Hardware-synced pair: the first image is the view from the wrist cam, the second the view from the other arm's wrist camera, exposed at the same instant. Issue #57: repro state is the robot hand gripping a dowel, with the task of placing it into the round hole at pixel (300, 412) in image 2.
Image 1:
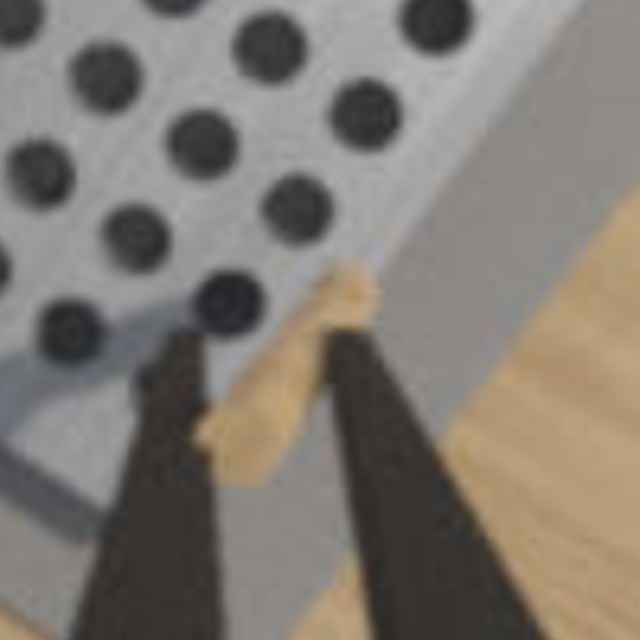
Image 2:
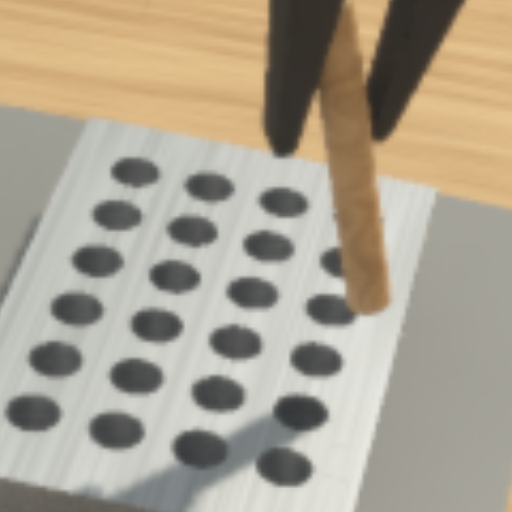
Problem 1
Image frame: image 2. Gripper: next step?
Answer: Tilt the dowel's tail end 13° to the right and 7° further from the camera, pivoting on its leading end. Shift the dowel 6.2 mm to the left and 8.7 mm nearer to the camera. Then slide it straight in.
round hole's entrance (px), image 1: (229, 304)
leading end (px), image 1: (346, 294)
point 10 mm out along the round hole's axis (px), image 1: (234, 330)
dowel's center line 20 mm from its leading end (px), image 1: (308, 347)
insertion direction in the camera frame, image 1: [0.00, -0.28, 0.96]
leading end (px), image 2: (369, 299)
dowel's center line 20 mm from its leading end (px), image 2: (354, 184)
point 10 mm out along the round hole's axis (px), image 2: (310, 354)
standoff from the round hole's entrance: 13.6 mm
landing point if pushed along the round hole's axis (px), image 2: (354, 378)
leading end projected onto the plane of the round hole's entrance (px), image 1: (332, 260)
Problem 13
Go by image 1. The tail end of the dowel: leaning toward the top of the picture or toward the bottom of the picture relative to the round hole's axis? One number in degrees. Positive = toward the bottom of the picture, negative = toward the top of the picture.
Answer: -1
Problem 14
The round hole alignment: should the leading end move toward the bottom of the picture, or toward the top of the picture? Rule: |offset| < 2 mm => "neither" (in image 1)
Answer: down
